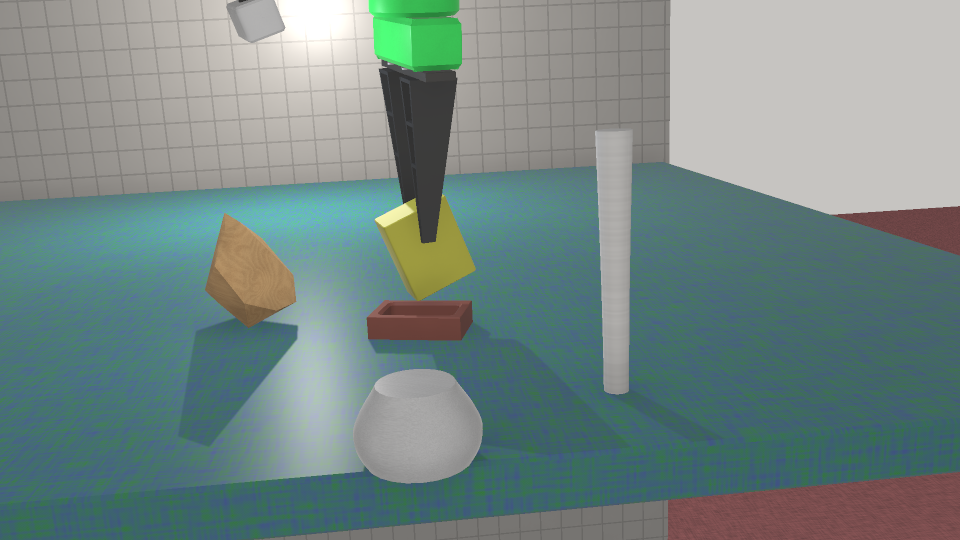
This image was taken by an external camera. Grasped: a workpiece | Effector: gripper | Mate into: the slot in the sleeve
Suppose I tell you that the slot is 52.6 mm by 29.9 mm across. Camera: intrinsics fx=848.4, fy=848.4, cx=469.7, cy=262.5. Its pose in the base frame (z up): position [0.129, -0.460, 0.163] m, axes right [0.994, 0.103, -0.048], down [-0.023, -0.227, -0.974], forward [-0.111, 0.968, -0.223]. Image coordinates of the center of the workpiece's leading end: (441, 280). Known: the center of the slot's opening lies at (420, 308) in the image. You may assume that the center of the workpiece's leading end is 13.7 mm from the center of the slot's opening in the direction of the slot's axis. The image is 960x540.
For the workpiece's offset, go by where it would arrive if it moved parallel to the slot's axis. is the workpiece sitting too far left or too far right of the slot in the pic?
too far right
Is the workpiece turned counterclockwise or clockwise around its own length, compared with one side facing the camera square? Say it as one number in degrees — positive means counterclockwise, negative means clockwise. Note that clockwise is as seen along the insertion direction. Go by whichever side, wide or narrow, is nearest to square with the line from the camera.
11
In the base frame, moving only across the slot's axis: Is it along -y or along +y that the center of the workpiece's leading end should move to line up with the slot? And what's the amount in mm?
Can't tell exactly from this view: somewhere between 34.0 mm -y and 24.0 mm -y. I'd look again from closer, or from another side.
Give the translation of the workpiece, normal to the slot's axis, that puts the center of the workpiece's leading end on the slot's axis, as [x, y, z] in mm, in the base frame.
[-12.5, -26.2, 0.0]
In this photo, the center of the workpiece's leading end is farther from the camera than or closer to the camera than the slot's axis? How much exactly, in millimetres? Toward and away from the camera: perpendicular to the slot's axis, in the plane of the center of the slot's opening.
Hard to tell from this view: somewhere between 16.0 mm farther and 27.0 mm farther. I'd look again from closer, or from another side.
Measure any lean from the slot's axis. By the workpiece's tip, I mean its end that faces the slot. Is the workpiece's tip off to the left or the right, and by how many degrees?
The right, 19°
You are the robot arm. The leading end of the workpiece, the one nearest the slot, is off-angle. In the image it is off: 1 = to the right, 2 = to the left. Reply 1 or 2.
1
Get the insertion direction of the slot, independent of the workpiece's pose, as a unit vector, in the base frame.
[0.00, 0.00, -1.00]
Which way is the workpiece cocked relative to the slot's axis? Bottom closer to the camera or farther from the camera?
farther
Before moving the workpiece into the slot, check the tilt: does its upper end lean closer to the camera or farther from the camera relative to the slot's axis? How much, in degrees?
11° closer
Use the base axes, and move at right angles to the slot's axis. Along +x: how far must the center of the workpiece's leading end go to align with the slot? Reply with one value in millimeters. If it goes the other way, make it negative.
-12.5
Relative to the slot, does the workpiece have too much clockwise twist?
No.
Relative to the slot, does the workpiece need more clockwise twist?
Yes.
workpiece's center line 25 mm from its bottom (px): (428, 252)
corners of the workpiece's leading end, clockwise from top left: (407, 291), (463, 260), (476, 270), (418, 301)
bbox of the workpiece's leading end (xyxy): [407, 260, 476, 301]
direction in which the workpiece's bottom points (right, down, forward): [0.36, 0.84, 0.40]
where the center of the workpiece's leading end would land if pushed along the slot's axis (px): (442, 298)
